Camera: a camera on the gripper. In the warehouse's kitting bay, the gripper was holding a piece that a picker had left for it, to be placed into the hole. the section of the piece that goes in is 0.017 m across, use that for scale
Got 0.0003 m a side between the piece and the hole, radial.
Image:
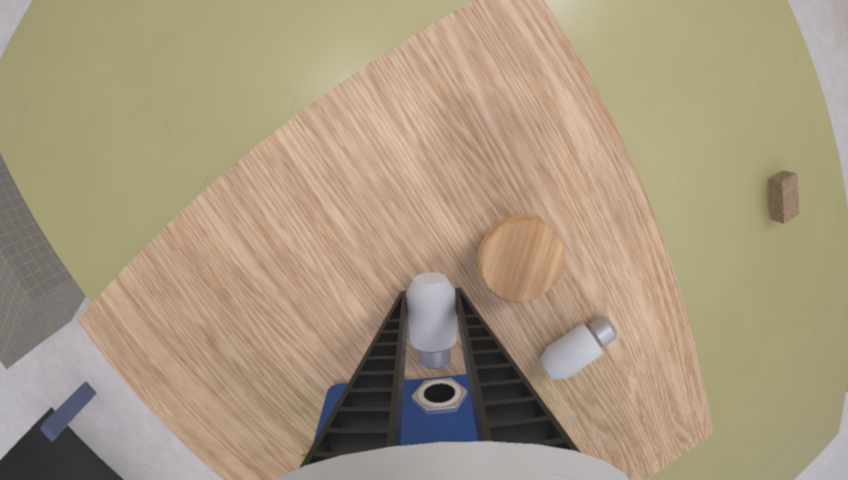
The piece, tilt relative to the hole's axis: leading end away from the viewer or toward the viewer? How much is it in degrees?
0.6 degrees toward
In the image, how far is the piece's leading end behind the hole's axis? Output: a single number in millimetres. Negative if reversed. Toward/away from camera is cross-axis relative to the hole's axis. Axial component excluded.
-2.5
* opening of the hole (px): (439, 392)
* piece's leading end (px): (434, 362)
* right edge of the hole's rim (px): (455, 391)
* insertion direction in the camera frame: [0.09, 0.96, 0.26]
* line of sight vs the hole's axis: 50.7 degrees
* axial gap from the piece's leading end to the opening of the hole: 22.6 mm
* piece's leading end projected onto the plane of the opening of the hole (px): (437, 396)
